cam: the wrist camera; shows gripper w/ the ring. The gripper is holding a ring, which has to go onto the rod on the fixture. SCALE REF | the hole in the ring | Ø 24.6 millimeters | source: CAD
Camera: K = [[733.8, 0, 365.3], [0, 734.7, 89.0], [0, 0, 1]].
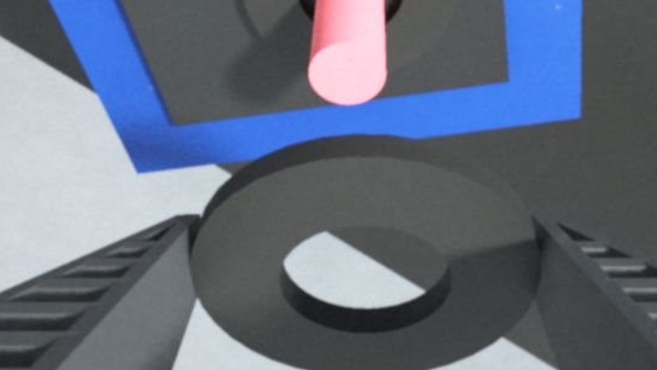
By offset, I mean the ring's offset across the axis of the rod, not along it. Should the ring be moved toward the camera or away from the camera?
toward the camera

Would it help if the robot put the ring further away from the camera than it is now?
No

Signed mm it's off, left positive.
-3.7 mm
